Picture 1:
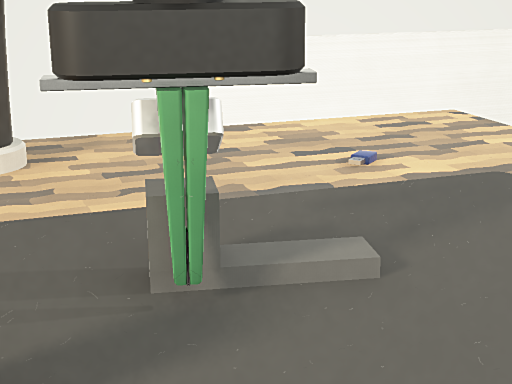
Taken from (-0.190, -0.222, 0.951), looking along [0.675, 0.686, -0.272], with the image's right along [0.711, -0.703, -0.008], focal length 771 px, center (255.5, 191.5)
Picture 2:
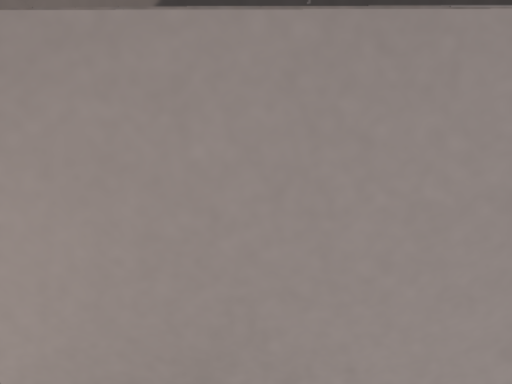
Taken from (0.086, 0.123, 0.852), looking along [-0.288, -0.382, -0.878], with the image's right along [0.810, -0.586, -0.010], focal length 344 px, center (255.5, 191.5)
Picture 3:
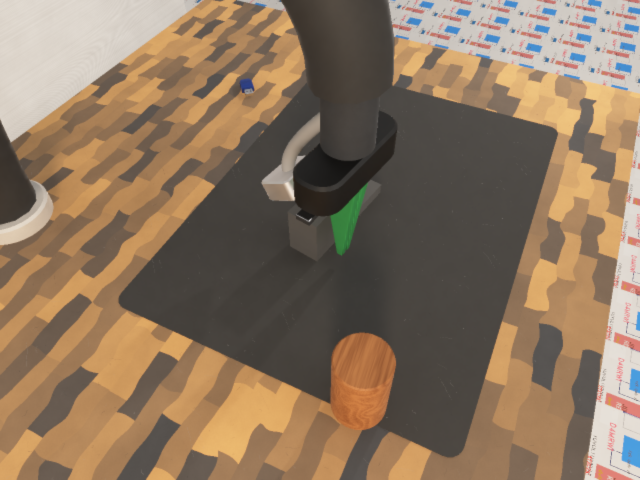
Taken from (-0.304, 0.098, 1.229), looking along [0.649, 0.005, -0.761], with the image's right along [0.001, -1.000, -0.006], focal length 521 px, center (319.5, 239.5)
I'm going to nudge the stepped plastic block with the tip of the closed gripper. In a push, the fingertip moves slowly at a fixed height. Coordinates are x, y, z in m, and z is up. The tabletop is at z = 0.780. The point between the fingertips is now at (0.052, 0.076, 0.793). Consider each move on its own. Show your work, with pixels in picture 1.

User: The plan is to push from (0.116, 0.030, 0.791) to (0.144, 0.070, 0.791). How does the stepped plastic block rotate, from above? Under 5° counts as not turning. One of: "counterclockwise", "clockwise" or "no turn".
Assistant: Center of mass: (222, 243)
Path: (331, 277) to (311, 247)
Looking along the push, its line passes 0.055 m right of the center of mass.
Pushing on the right turns it counterclockwise.
Answer: counterclockwise

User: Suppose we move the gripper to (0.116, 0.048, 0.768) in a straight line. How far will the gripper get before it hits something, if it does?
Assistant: Path of the gripper's tip: (188, 282) to (307, 306)
Height above the table: 0.013 m to -0.012 m
After 0.039 m, a finger hits the table at (252, 293).
Answer: About 0.039 m

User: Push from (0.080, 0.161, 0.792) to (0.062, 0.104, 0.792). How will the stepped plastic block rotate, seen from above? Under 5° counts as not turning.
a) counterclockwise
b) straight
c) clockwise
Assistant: Center of mass: (222, 243)
Path: (136, 235) to (169, 266)
Looking along the push, its line passes 0.033 m right of the center of mass.
Pushing on the right turns it counterclockwise.
Answer: a
